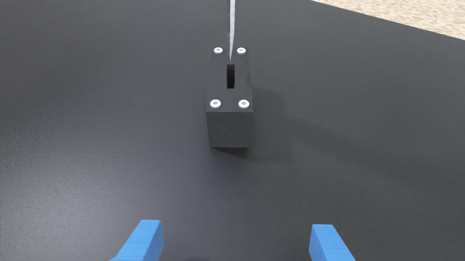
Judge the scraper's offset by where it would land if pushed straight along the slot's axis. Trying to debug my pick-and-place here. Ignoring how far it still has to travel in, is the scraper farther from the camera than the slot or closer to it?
Farther

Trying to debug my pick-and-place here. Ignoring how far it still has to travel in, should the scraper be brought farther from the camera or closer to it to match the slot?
Closer

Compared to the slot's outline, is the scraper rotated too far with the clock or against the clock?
with

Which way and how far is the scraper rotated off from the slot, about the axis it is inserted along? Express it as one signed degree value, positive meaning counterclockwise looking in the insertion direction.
-7°

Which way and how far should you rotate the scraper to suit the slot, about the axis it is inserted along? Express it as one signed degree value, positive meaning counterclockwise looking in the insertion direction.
+7°

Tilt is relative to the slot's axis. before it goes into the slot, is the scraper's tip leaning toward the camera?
no
